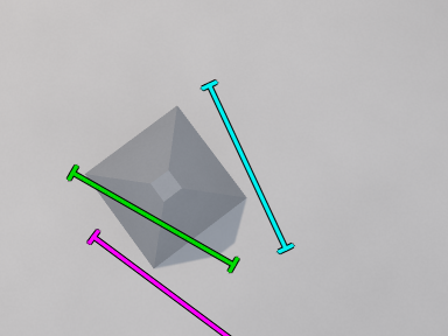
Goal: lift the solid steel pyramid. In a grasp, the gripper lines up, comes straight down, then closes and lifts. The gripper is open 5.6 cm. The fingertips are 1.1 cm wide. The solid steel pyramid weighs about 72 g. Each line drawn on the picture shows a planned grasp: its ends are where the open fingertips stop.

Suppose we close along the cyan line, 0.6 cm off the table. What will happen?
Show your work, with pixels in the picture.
Open fingertips: (209, 85) and (285, 248)
Way in: clear.
Between the pads: nothing. They close 0.4 cm short of it.
Answer: The fingers miss it, and close on air.
